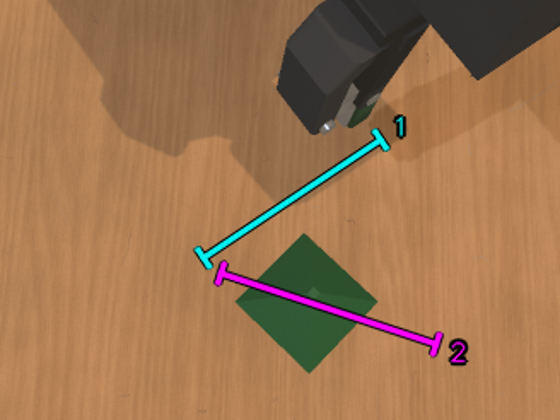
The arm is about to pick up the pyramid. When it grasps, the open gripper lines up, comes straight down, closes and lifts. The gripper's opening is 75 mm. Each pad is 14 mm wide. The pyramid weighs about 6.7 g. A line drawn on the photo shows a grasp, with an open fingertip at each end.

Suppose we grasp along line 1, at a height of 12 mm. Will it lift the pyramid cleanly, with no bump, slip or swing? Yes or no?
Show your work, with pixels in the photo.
Open fingertips: [203, 257] and [380, 139]
Way in: clear.
Between the pads: nothing. They close 17 mm to the side of it.
Answer: No
